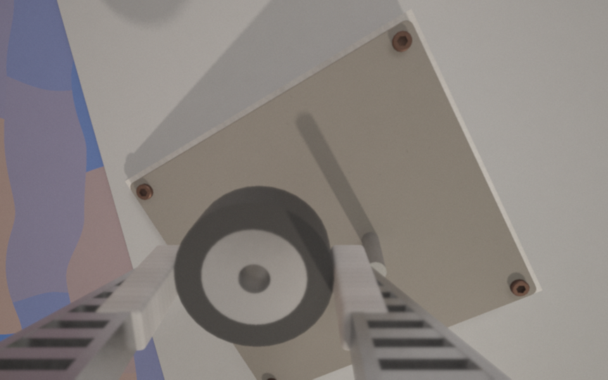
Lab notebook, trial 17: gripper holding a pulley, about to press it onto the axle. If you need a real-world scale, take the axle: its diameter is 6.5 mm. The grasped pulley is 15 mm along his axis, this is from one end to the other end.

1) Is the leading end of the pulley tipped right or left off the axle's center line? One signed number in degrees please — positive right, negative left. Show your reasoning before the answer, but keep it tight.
Leading end at (261, 250)
10 mm back along its center line: (257, 268)
If it were straight, that would be at (252, 267)
The difference has a component of 4.4 px right
At about 3.98 px/mm, that's 4.4 / 3.98 = 1.1 mm
Its tail end leans asin(1.1 / 10) = 6° that way, so its leading end points left
So: -6
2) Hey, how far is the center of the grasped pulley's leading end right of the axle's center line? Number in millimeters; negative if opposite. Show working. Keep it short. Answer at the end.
Leading end at (261, 250), axle at (375, 271)
Gap along the axis ≈ 13.4 mm
Pushed straight on, it lands at (271, 233)
Its miss has a component of 108.9 px left
Scale that way ≈ 3.23 px/mm
Offset = 108.9 / 3.23 = 33.7 mm
So: -33.7
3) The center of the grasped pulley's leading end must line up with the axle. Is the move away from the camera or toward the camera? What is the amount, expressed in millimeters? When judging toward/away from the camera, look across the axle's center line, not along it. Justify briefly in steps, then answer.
Leading end at (261, 250), axle at (375, 271)
Gap along the axis ≈ 13.4 mm
Pushed straight on, it lands at (271, 233)
Its miss has a component of 22.5 px toward the camera
Scale that way ≈ 2.97 px/mm
Offset = 22.5 / 2.97 = 7.6 mm
So: Away, 7.6 mm
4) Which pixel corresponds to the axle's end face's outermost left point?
(365, 270)
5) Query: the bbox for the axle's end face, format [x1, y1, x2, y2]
[365, 262, 386, 281]
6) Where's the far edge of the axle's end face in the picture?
(374, 281)
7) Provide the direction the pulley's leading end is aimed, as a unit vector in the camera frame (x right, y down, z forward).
[0.00, -0.27, 0.96]
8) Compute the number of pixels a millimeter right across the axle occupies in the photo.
3.3
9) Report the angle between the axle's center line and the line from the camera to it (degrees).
28°
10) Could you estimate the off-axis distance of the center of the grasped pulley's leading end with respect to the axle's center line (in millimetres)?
34.5 mm
